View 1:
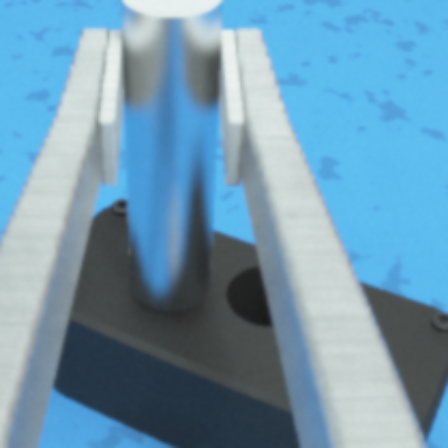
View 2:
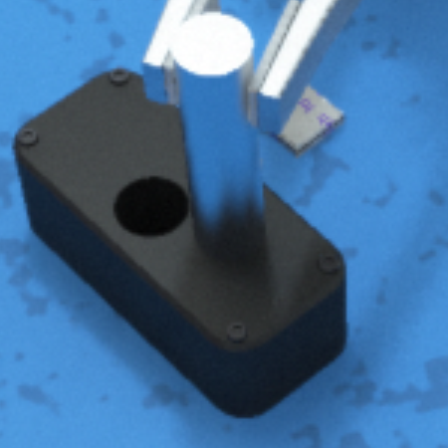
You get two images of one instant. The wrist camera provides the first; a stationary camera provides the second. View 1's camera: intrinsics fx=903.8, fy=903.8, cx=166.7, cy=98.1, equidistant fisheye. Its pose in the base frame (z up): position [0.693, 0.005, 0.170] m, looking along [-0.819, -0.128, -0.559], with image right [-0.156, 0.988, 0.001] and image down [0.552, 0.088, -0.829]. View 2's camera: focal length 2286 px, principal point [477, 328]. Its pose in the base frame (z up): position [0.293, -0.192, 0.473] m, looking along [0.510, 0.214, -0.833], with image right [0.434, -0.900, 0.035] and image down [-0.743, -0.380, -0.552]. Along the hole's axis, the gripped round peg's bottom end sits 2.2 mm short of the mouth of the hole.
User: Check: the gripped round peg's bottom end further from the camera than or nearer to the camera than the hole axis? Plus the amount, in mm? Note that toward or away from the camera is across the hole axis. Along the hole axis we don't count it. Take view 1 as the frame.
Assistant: 0 mm
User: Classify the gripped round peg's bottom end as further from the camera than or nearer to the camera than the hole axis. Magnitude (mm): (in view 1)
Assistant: 0 mm
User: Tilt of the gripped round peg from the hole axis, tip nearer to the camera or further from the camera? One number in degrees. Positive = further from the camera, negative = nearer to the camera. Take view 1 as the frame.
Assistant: 0.0
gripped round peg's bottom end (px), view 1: [170, 281]
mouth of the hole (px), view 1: [269, 295]
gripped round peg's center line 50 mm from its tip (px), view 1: [171, 80]
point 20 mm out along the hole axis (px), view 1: [276, 225]
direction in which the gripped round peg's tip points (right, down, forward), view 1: [0.00, 0.83, 0.56]
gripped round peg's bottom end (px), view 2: [229, 230]
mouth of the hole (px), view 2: [151, 206]
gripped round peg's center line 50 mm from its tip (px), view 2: [216, 96]
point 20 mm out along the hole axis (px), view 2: [144, 155]
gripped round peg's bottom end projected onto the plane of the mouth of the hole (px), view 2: [230, 236]
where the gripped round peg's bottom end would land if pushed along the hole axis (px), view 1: [170, 288]
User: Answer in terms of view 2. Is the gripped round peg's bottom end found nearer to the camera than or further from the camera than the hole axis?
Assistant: nearer
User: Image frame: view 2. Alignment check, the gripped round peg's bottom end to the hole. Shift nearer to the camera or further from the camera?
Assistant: further
